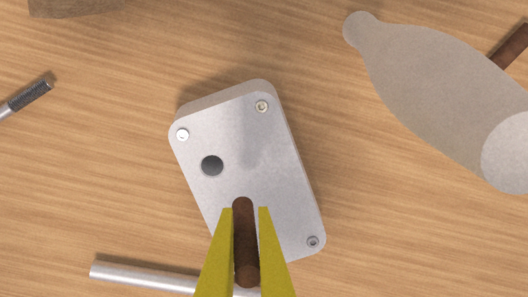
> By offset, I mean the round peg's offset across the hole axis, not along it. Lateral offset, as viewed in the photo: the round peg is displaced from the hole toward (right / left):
Right
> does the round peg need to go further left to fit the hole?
yes
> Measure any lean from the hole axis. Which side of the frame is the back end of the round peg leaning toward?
Right
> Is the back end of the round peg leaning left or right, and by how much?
Right, 2.6°
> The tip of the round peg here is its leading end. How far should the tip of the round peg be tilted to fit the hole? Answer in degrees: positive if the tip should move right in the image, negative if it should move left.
+2.6°
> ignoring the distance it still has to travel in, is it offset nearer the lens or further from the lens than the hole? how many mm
further from the lens, 3.8 mm
